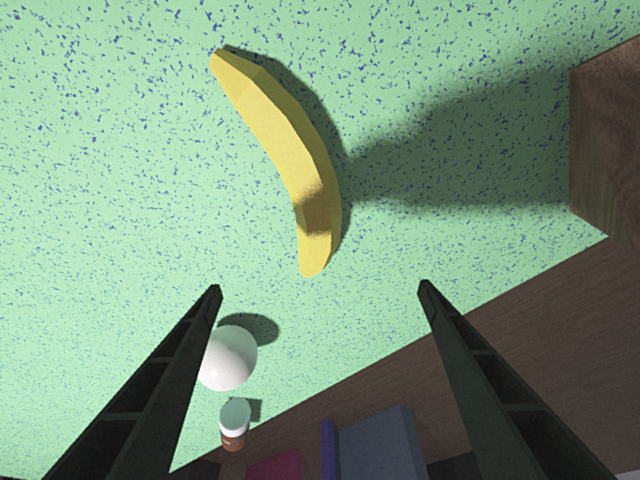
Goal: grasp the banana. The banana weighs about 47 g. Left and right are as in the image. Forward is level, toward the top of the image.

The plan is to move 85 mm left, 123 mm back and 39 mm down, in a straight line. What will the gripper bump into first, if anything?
Nothing

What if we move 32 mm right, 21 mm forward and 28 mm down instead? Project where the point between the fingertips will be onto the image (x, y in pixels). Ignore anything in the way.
(383, 216)

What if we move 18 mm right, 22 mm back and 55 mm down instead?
(345, 252)
